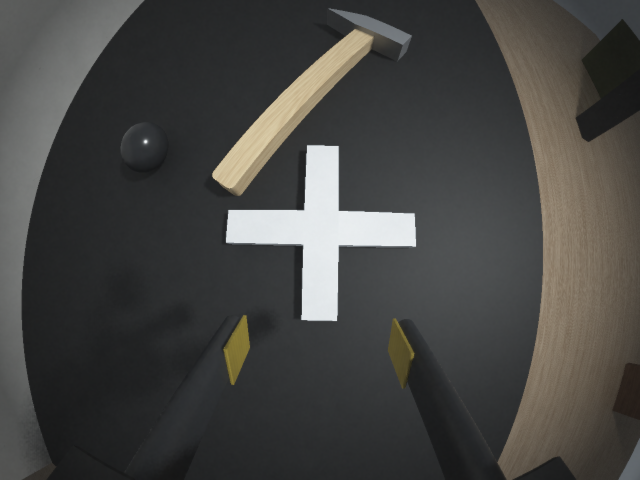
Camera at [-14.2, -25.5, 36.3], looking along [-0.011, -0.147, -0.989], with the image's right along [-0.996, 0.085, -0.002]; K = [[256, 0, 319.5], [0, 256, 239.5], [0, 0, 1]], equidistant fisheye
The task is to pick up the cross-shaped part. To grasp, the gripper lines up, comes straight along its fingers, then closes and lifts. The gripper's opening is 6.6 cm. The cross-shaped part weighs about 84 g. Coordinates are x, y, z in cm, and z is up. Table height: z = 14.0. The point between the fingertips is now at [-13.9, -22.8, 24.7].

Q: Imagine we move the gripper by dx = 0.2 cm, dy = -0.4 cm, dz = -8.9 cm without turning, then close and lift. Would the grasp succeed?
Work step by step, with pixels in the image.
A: Open fingertips: [275, 304] and [357, 306]
Their height above the table: 1.8 cm
Way in: clear.
Between the pads: nothing. They close 0.4 cm short of it.
Answer: No.
